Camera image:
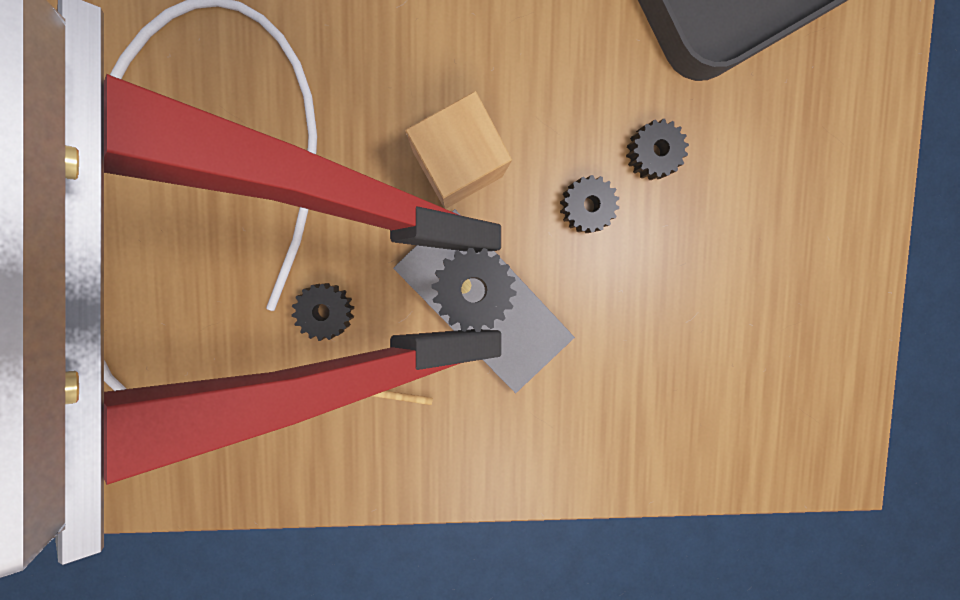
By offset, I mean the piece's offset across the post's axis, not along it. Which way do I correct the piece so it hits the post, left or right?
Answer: left
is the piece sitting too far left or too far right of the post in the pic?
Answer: too far right
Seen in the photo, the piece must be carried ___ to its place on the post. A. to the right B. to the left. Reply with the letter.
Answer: B
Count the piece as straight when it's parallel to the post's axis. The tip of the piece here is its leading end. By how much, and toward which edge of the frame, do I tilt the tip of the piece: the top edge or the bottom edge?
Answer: 5° toward the top edge
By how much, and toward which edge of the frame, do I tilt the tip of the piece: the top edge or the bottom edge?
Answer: 5° toward the top edge
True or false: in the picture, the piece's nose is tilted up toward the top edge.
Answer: False
